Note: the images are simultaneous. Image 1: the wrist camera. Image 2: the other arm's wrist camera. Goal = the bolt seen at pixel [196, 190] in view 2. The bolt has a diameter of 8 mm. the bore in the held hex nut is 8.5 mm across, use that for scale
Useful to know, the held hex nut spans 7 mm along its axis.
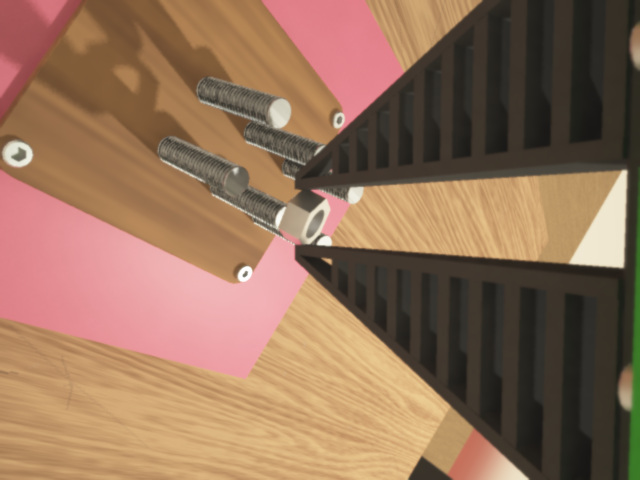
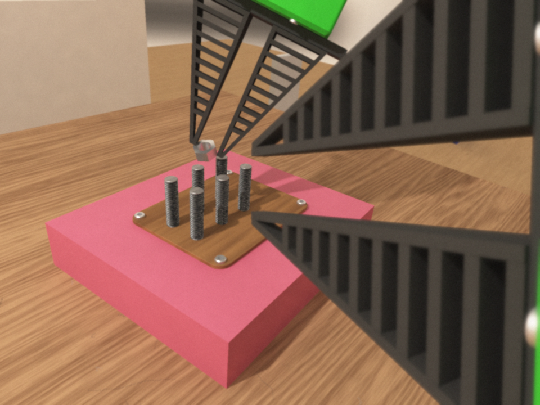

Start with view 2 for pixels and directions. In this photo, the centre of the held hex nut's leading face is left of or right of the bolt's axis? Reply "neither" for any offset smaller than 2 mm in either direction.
Right
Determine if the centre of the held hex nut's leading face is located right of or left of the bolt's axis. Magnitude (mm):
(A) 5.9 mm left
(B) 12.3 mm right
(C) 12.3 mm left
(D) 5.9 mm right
D
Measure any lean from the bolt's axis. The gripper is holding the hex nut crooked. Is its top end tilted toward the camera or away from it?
toward
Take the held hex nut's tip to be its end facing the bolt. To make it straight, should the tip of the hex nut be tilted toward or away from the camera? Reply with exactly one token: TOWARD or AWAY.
TOWARD
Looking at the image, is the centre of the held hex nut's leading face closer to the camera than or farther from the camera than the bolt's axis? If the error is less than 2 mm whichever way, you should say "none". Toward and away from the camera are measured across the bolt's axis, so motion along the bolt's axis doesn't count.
Farther
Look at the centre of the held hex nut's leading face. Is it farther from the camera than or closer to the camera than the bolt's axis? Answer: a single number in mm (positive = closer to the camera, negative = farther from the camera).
-33.0
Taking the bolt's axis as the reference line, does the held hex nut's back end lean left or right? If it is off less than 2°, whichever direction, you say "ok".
Left
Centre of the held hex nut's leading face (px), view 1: [293, 212]
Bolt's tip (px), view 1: [355, 192]
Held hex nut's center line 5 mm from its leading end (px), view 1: [309, 221]
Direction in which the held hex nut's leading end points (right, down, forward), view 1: [-0.83, -0.47, 0.30]
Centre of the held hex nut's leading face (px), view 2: [206, 155]
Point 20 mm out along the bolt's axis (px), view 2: [196, 157]
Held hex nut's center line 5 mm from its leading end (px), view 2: [204, 148]
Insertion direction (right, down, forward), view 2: [-0.08, 0.86, 0.50]
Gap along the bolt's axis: 6.6 mm
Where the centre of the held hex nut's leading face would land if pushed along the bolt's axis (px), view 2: [206, 164]
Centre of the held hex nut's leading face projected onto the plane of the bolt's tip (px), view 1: [277, 204]
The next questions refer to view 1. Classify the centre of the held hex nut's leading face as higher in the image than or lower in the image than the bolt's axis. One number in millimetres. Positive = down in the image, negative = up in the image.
12.3
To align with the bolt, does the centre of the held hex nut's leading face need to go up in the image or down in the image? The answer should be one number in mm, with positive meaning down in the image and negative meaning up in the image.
-12.3
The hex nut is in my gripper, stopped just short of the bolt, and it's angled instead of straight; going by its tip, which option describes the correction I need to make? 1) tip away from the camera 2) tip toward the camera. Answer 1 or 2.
1
